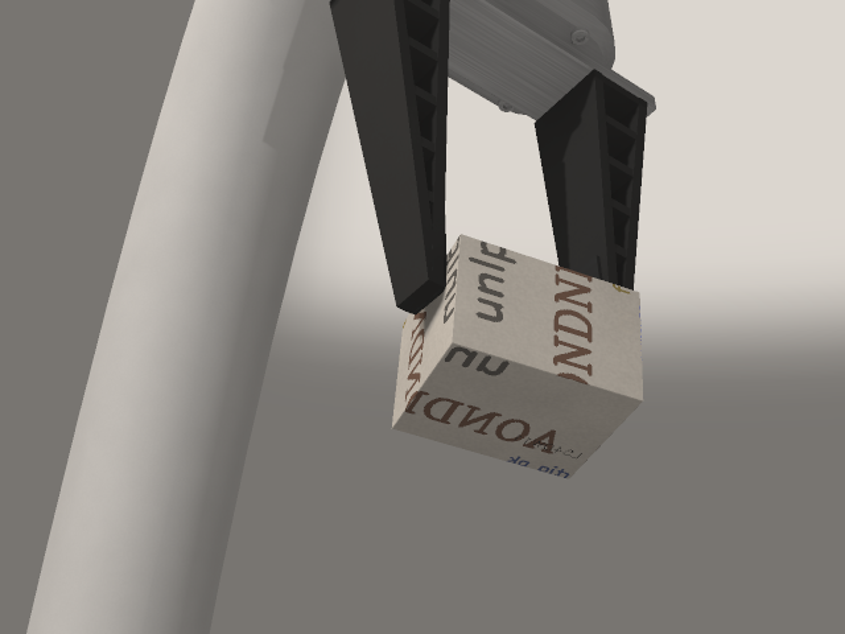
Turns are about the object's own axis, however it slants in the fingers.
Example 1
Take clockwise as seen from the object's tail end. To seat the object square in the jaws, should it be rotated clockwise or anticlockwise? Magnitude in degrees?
16° anticlockwise
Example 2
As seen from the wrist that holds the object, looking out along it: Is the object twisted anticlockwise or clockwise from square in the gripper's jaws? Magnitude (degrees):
16° clockwise
